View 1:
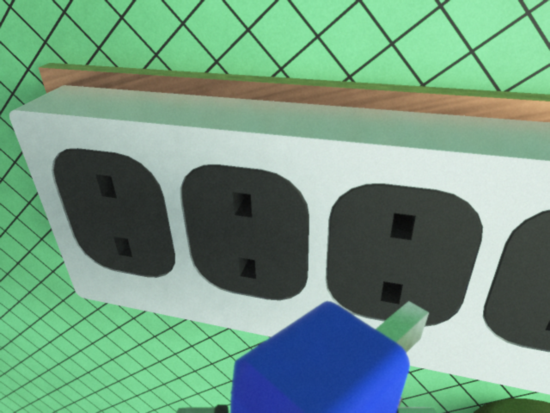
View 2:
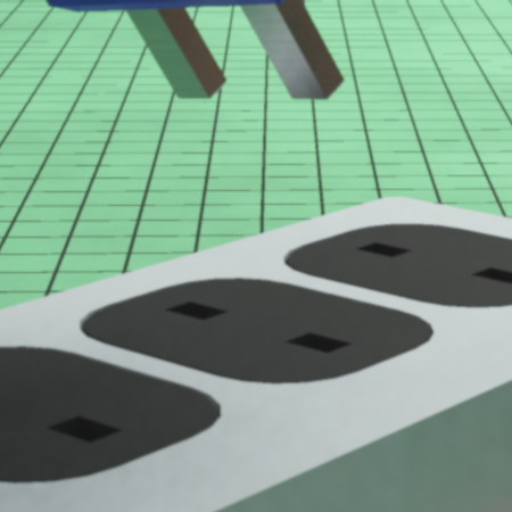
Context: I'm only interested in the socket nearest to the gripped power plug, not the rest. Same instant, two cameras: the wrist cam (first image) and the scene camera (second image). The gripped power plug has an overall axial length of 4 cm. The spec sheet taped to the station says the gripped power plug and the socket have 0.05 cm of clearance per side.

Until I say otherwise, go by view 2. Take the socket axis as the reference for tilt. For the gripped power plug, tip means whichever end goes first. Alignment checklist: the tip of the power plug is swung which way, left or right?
right
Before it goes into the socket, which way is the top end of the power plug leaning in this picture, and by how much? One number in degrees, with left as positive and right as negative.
26.2°
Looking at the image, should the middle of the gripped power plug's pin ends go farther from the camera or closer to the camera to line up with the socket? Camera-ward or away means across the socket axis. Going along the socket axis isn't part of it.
Closer
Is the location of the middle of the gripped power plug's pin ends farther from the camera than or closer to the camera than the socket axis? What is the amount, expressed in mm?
2.6 mm farther
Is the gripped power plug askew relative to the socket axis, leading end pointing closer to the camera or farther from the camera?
Farther
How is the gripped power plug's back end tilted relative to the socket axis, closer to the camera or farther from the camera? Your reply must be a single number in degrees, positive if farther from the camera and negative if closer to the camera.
-16.8
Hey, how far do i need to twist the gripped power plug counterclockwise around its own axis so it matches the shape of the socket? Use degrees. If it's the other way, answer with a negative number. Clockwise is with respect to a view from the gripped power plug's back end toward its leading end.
2.0
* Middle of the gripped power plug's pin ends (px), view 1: (403, 362)
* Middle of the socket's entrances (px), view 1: (396, 261)
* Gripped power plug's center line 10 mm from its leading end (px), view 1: (374, 390)
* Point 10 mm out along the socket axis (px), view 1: (394, 288)
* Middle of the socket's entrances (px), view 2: (256, 326)
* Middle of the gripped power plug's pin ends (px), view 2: (260, 92)
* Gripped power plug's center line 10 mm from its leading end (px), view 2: (224, 29)
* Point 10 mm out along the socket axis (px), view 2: (255, 254)
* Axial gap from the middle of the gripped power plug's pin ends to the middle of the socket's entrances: 31.1 mm
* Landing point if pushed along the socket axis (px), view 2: (263, 320)
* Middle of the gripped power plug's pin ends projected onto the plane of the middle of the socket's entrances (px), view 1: (407, 260)
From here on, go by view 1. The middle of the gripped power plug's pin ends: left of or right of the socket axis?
Right
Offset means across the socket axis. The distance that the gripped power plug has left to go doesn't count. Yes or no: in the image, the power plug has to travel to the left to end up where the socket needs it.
Yes
